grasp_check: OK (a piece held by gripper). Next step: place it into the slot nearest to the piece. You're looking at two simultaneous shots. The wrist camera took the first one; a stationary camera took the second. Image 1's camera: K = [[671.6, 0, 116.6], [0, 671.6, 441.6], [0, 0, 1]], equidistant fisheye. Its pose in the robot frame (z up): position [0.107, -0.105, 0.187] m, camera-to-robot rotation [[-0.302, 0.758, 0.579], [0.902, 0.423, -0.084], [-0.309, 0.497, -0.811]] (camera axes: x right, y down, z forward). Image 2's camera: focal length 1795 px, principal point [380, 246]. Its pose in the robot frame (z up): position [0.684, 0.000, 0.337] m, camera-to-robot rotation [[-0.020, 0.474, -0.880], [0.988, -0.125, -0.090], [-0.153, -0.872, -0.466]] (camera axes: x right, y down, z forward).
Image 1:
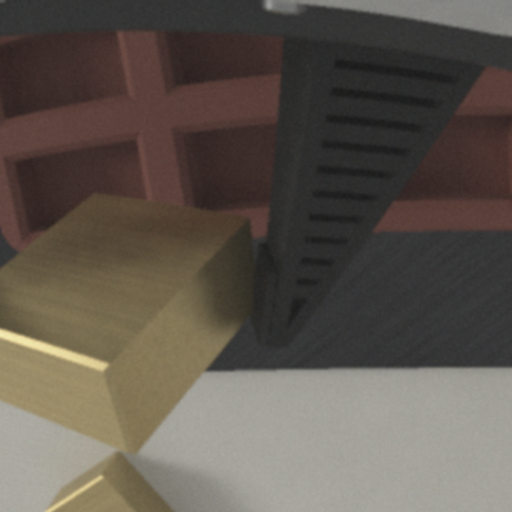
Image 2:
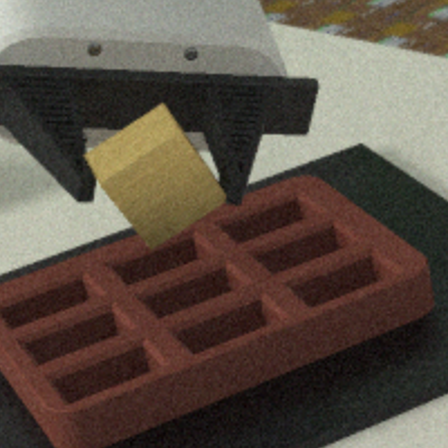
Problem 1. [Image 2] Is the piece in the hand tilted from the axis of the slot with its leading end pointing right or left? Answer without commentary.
Right
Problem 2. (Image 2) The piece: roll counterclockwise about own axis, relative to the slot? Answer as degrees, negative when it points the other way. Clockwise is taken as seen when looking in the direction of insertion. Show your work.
Across its leading end, its midline runs from [145, 234] to [218, 186]
Matched to the slot, that would run from [147, 237] to [216, 183]
So it's rolled about 7° clockwise
So: -7
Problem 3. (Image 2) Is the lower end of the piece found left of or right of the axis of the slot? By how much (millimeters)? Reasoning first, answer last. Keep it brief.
Leading end at [182, 210], slot at [227, 322]
Gap along the axis ≈ 51.2 mm
Pushed straight in, it lands at [211, 338]
Its miss has a component of 18.9 px left
Scale that way ≈ 2.83 px/mm
Offset = 18.9 / 2.83 = 6.7 mm
So: Left, 6.7 mm
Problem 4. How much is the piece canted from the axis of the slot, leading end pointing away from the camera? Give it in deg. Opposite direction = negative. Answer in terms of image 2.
23
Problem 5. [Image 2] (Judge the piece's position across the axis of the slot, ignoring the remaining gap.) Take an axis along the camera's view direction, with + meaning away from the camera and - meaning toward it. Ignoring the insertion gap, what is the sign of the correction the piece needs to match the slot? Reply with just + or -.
+
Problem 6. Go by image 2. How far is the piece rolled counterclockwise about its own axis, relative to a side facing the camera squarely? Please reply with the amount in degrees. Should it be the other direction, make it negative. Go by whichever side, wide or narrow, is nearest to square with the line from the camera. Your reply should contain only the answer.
-5
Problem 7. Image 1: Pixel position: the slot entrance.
[257, 167]
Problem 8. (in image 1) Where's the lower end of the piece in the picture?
[177, 243]
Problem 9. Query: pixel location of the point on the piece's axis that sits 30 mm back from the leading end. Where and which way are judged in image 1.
[71, 346]
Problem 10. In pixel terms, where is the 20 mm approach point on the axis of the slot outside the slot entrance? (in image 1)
[246, 178]
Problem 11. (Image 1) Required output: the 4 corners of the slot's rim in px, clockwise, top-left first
[180, 133], [324, 119], [334, 204], [193, 214]
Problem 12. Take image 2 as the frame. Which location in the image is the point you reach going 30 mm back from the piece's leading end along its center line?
[143, 158]
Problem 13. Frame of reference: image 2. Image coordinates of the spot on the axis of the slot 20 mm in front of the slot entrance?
[216, 274]
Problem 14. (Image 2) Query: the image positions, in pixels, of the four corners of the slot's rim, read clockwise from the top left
[172, 328], [259, 294], [283, 316], [193, 351]
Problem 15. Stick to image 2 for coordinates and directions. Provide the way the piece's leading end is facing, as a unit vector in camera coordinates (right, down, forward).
[0.34, 0.55, 0.77]
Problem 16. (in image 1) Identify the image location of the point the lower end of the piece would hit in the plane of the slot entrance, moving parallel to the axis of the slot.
[224, 195]
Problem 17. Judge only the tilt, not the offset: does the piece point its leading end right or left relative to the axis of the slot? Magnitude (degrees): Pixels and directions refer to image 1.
Right, 19 degrees
